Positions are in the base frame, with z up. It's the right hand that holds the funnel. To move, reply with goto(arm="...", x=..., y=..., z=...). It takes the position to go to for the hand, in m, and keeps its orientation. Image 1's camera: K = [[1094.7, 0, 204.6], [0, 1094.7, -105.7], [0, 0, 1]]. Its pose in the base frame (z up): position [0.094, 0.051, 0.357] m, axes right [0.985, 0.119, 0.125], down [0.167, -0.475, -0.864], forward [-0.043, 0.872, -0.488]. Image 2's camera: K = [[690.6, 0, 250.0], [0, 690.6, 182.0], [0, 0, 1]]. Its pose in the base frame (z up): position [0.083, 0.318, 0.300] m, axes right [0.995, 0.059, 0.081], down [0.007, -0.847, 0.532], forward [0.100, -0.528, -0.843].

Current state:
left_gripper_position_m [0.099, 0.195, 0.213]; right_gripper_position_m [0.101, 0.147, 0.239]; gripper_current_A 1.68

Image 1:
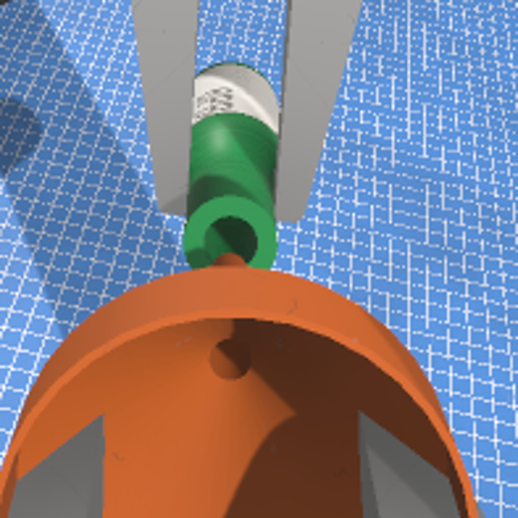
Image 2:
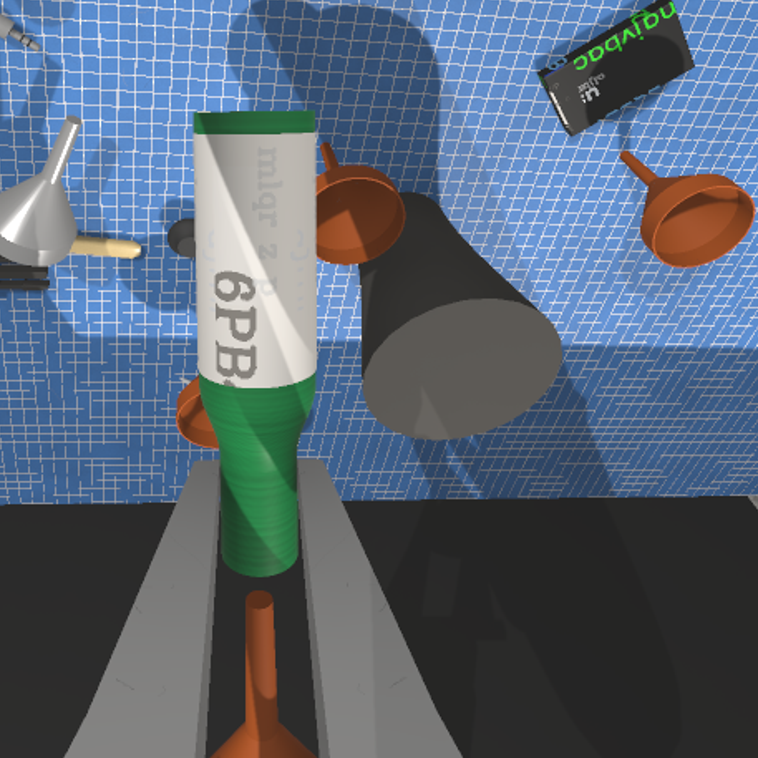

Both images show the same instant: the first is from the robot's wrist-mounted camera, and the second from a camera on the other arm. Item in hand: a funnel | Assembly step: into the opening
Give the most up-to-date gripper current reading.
1.68 A

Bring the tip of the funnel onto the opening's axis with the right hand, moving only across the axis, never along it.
goto(arm="right", x=0.101, y=0.147, z=0.239)
